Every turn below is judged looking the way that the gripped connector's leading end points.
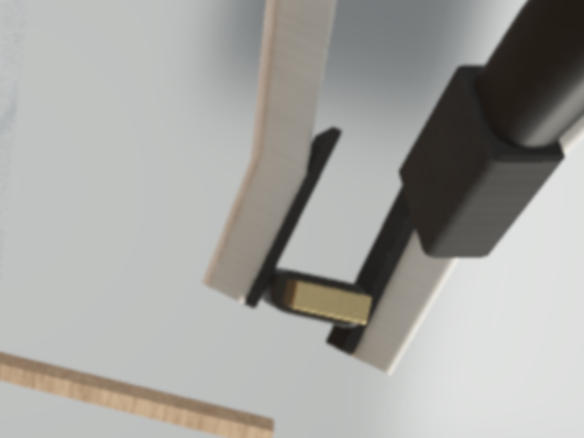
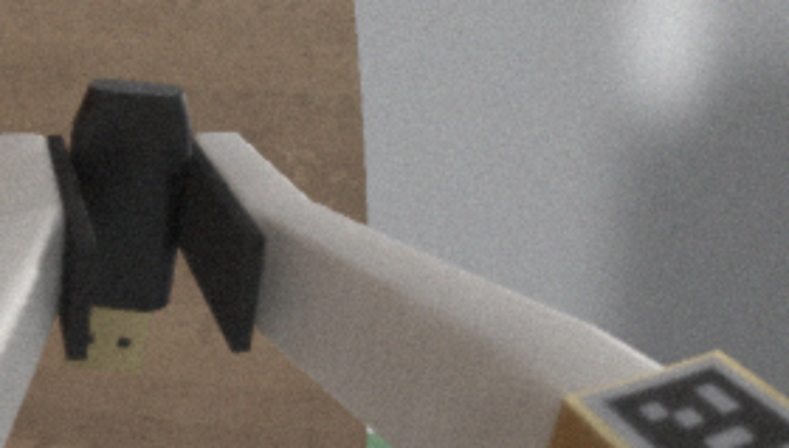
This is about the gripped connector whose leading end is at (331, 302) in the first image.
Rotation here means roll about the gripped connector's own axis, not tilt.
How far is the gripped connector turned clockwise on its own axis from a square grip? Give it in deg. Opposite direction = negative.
+13.8
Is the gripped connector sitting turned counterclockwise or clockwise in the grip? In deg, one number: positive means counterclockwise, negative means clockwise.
-13.8
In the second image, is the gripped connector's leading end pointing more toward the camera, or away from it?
away
